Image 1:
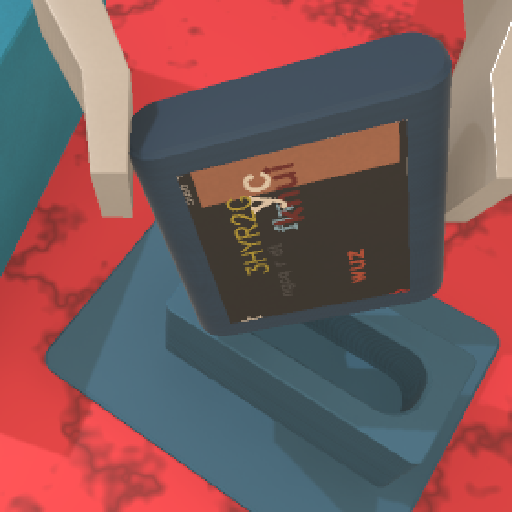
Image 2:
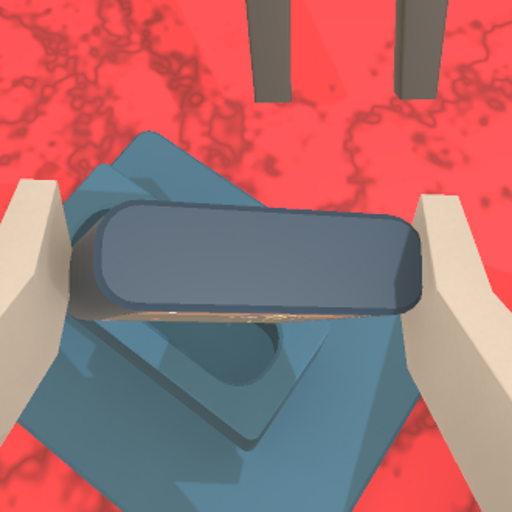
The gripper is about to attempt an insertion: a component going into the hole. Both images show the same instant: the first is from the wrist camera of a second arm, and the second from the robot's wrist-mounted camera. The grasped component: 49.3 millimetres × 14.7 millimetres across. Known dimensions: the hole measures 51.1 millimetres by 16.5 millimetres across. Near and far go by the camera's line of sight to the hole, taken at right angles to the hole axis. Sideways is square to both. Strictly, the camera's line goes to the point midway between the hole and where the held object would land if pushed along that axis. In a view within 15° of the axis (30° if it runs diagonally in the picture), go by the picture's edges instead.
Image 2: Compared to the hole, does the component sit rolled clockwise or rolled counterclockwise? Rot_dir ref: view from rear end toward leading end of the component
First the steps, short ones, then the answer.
Across its leading end, its midline runs from [183, 317] to [184, 251]
Matched to the hole, that would run from [163, 309] to [203, 258]
So it's rolled about 38° counterclockwise
Final answer: counterclockwise

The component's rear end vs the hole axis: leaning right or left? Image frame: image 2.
right

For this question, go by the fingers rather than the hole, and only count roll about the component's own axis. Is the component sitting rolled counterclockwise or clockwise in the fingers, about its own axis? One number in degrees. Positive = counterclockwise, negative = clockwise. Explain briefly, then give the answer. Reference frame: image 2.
Across its leading end, its midline runs from [183, 317] to [184, 251]
Square in the fingers, that would run from [182, 317] to [185, 251]
So it's rolled about 2° counterclockwise
Final answer: 2

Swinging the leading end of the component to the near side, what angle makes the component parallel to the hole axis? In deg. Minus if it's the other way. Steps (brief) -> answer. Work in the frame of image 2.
Leading end at [183, 283]
50 mm back along its center line: [270, 259]
If it were straight, that would be at [167, 183]
The difference has a component of 85.8 px to the near side
At about 6.69 px/mm, that's 85.8 / 6.69 = 12.8 mm
Its rear end leans asin(12.8 / 50) = 15° that way, so its leading end points to the far side
Final answer: 15

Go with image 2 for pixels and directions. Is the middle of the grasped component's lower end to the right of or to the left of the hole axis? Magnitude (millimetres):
2.7 mm right

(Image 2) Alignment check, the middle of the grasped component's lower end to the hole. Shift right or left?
left

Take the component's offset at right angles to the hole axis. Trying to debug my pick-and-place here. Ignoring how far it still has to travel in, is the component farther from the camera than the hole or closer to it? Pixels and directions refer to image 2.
Closer

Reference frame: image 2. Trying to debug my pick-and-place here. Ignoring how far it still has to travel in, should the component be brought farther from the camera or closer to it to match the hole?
Farther
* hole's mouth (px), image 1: [317, 331]
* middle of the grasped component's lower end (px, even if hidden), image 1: [314, 293]
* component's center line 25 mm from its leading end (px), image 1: [298, 211]
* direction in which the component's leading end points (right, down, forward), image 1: [0.32, 0.59, 0.74]
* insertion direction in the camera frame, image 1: [0.03, 0.44, 0.90]
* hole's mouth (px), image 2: [171, 290]
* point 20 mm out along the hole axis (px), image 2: [165, 261]
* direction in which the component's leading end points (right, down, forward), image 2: [-0.30, 0.25, 0.92]
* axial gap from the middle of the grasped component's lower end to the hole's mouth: 13.5 mm
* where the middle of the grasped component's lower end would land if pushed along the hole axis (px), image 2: [186, 301]
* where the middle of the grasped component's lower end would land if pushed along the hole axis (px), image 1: [301, 321]
